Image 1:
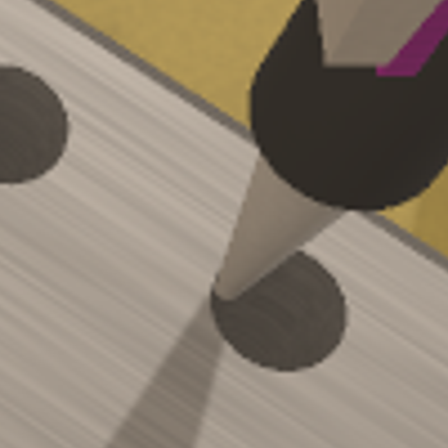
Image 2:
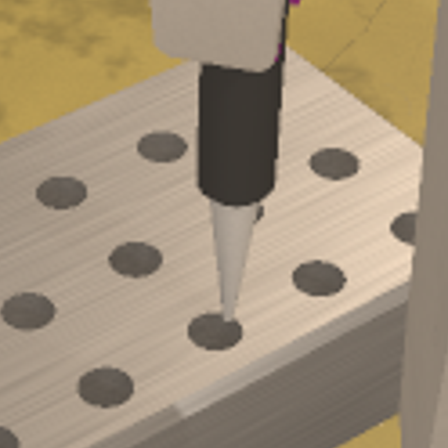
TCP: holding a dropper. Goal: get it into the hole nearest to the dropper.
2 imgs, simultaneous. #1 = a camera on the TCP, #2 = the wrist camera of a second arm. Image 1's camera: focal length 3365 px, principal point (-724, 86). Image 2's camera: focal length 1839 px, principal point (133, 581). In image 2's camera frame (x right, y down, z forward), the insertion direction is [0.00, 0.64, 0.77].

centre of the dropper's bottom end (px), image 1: (227, 288)
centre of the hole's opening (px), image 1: (278, 307)
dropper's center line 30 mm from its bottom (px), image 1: (375, 81)
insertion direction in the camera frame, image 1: [0.00, 0.41, 0.91]
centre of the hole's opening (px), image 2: (215, 331)
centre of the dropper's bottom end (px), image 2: (228, 318)
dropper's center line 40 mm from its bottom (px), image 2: (240, 90)
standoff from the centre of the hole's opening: 0.2 mm
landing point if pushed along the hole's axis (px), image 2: (228, 319)
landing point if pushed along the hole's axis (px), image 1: (226, 289)

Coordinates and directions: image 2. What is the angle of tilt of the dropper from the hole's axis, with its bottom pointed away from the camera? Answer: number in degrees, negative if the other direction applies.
0

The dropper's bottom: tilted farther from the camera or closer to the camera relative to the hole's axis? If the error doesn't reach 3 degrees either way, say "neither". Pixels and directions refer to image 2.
neither

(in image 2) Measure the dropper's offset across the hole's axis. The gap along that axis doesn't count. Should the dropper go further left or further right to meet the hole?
left

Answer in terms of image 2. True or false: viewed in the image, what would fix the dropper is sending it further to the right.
False

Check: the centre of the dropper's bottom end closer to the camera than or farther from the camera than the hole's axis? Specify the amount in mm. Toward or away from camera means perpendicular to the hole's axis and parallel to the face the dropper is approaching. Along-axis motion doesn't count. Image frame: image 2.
farther, 2.7 mm

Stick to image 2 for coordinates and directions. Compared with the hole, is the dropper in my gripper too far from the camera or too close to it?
It's too far from the camera.
